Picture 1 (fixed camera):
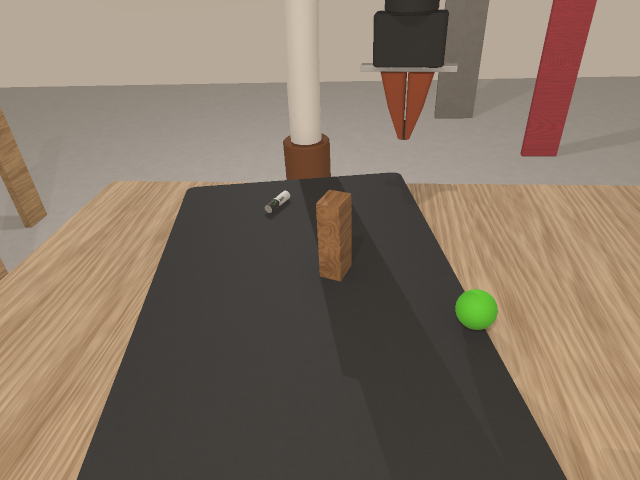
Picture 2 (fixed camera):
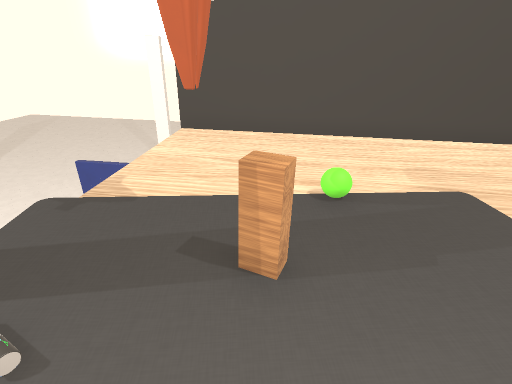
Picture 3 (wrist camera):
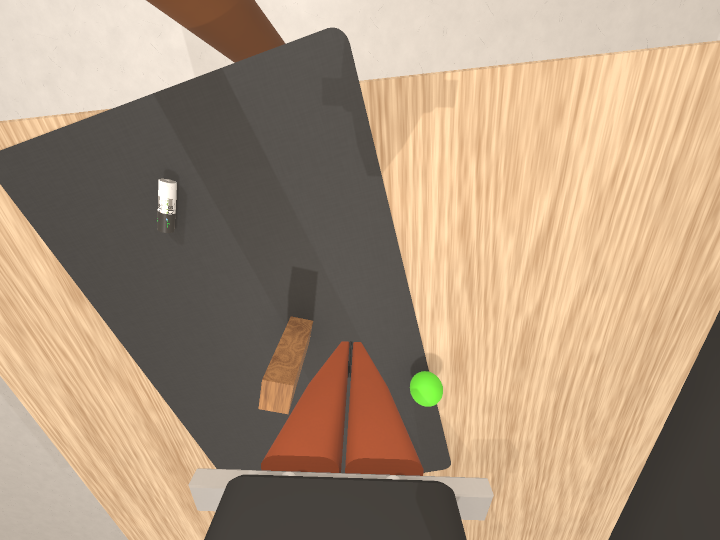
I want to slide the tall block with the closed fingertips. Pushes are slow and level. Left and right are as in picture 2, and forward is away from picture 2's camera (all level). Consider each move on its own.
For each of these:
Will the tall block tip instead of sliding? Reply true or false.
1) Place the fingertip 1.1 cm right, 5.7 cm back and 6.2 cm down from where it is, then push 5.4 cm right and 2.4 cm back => true
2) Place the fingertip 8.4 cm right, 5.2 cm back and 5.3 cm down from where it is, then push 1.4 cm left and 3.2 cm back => true
